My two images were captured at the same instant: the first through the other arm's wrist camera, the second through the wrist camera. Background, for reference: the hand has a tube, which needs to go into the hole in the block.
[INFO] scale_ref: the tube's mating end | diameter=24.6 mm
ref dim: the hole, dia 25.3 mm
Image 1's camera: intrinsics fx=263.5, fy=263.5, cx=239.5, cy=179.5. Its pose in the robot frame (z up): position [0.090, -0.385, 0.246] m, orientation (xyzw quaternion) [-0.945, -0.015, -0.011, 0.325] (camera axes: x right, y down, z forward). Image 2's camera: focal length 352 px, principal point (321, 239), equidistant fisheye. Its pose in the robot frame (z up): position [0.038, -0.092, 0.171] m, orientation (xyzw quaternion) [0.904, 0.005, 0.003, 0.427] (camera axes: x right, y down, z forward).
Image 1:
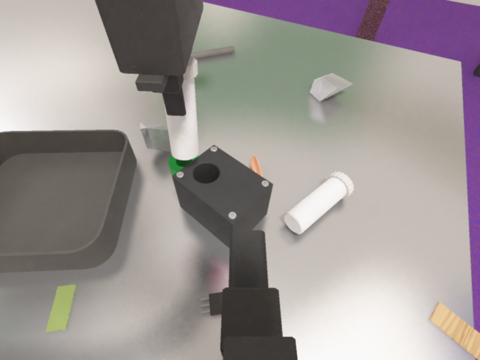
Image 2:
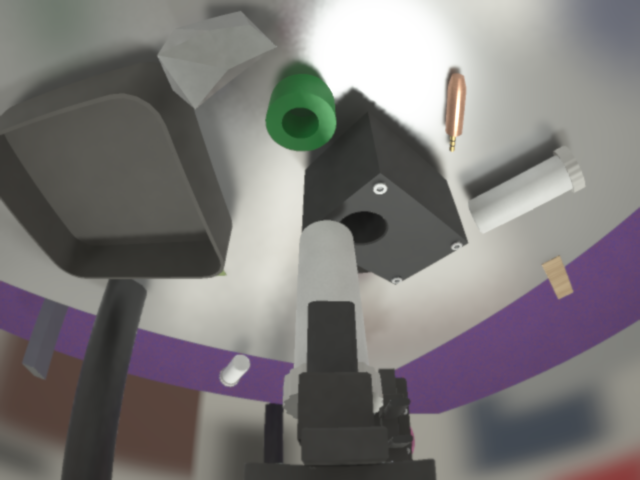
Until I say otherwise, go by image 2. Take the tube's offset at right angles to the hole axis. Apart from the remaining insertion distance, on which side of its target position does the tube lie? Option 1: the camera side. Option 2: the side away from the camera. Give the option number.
1

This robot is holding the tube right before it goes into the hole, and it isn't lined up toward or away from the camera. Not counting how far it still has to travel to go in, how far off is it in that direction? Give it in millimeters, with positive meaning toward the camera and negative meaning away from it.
+11.3 mm

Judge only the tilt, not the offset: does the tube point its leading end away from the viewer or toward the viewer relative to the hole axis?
away

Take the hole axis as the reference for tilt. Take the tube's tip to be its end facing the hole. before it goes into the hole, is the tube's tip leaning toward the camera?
no

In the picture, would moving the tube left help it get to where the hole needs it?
No

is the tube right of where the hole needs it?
no
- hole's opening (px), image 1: (206, 172)
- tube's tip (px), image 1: (185, 153)
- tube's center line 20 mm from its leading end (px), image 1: (183, 134)
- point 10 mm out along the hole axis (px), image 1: (205, 165)
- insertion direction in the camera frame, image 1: [-0.03, 0.62, 0.79]
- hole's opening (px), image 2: (362, 229)
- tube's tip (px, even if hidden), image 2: (326, 240)
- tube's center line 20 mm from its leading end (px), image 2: (327, 271)
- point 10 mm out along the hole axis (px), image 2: (364, 244)
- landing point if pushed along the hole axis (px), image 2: (325, 216)
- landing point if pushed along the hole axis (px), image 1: (187, 164)

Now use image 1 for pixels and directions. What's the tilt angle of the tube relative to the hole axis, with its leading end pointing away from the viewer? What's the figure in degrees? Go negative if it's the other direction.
-11

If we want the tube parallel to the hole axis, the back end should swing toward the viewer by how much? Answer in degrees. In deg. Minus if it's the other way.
11

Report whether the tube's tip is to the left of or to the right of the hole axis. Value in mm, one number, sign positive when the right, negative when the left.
-16.3

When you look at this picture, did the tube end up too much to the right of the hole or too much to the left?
left
